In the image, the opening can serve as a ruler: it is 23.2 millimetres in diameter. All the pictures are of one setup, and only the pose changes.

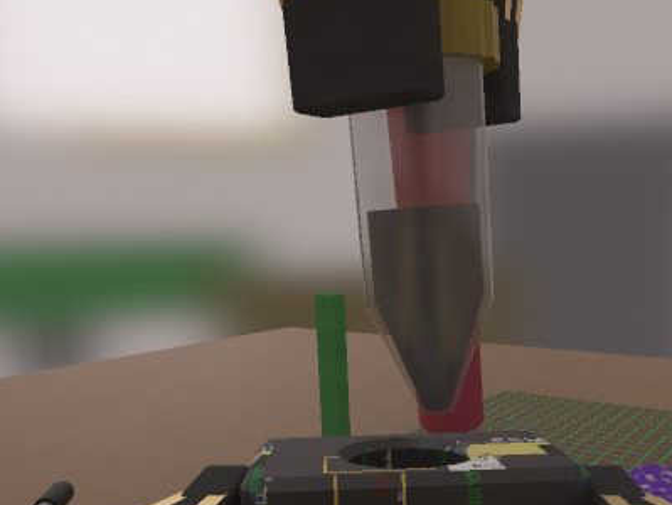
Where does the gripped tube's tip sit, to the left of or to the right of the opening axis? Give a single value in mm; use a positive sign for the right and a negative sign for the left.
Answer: 5.4
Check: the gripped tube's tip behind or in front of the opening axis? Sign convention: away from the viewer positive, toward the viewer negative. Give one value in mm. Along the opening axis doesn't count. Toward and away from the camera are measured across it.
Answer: -2.4
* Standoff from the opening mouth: 8.0 mm

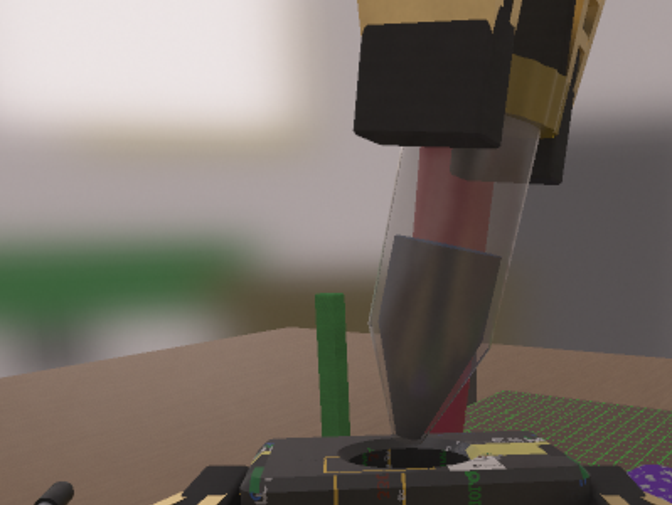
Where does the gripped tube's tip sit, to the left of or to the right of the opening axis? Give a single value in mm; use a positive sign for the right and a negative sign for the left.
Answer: -0.2
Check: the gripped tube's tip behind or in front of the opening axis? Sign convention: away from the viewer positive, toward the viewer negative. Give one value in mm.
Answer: 0.0
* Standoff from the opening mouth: 2.4 mm

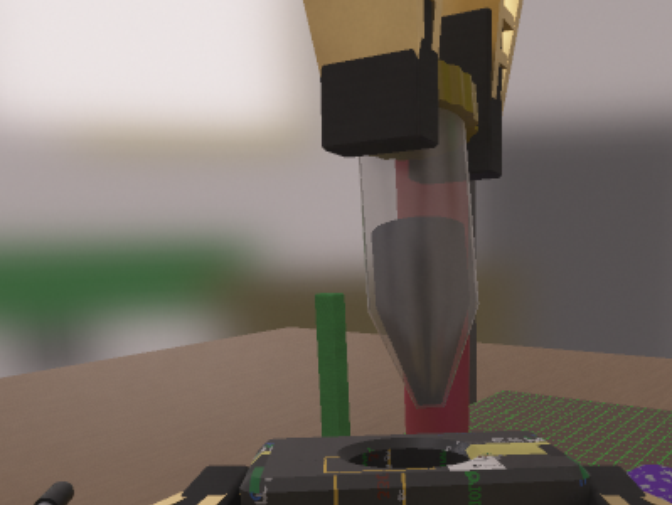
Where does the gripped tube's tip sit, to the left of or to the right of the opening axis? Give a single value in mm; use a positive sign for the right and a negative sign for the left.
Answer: 4.2
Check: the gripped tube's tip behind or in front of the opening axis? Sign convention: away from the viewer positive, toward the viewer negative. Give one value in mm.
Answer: 9.8
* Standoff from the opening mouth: 6.7 mm

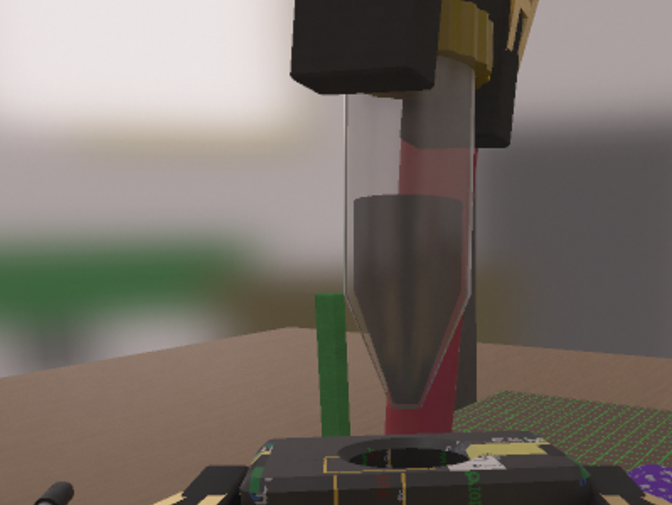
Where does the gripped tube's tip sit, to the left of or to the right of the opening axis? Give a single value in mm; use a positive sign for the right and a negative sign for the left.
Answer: -0.5
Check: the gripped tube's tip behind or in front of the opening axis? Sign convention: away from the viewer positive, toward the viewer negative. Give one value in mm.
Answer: -2.9
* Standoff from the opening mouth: 9.0 mm

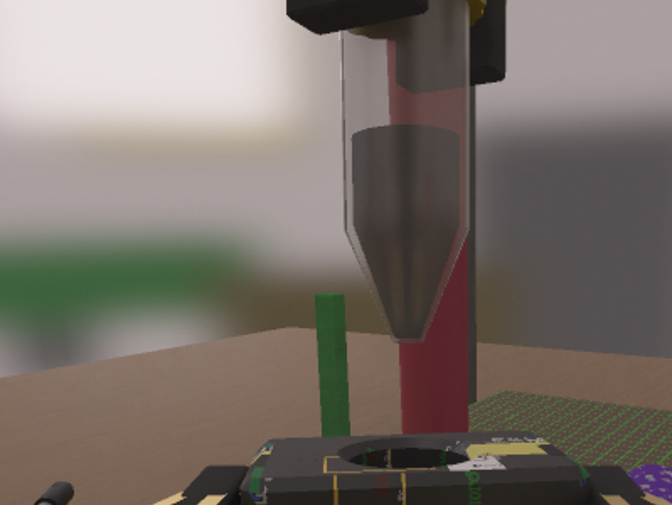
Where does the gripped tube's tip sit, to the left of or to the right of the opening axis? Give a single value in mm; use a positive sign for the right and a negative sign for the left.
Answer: 0.0
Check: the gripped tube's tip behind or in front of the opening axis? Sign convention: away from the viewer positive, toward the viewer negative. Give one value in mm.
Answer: 0.0
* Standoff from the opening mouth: 20.7 mm
